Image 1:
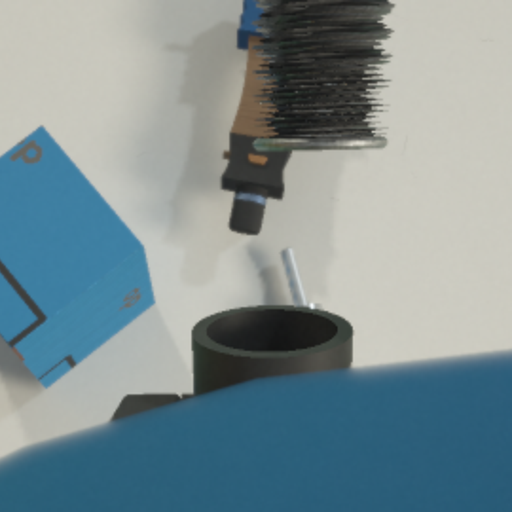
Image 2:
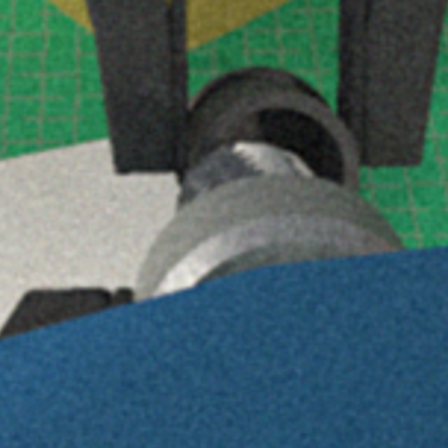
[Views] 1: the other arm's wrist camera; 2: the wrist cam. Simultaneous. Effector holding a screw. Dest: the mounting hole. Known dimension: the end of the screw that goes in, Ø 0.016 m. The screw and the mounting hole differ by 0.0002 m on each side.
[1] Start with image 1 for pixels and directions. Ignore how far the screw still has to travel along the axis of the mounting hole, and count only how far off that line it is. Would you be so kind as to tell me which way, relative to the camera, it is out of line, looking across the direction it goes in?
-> Away from the camera

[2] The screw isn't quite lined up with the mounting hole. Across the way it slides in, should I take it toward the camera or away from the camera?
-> toward

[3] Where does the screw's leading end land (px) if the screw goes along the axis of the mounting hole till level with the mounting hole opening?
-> [316, 325]

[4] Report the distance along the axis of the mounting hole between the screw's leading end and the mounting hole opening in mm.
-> 21.3 mm

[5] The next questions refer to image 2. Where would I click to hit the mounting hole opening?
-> [277, 175]

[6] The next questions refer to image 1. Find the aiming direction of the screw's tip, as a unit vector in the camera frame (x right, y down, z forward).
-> [0.02, 0.95, 0.31]

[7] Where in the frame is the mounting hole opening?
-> [271, 329]

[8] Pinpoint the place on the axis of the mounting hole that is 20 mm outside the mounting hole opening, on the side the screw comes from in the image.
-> [271, 163]

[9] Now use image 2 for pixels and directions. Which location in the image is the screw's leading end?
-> [247, 212]

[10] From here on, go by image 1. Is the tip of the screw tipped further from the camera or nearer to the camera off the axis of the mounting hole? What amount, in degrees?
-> Nearer, 8°

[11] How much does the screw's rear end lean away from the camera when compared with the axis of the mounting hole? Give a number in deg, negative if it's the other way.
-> +8

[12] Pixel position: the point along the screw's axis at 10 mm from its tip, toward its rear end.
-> [321, 55]

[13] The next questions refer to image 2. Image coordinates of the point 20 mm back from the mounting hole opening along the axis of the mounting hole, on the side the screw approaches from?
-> [299, 200]

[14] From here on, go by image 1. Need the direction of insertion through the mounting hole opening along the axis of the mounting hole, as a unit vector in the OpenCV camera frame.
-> [0.04, 0.90, 0.44]

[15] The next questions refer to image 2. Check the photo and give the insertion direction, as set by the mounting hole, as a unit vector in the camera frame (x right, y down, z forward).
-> [-0.04, -0.27, 0.96]

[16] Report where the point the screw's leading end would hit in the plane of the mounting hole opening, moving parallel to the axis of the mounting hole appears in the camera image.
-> [229, 184]

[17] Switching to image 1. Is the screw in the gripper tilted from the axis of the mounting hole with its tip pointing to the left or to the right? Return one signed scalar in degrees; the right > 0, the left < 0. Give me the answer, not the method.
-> 0

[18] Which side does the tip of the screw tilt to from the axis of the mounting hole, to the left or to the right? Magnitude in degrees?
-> 0°

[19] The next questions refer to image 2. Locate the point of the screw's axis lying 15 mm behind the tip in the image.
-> [260, 257]

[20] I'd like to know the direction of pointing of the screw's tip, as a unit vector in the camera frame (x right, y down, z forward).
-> [-0.02, -0.39, 0.92]

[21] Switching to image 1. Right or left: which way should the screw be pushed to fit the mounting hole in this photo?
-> It should be pushed to the left.

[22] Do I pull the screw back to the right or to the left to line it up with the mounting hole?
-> left

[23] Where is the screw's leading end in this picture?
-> [320, 149]
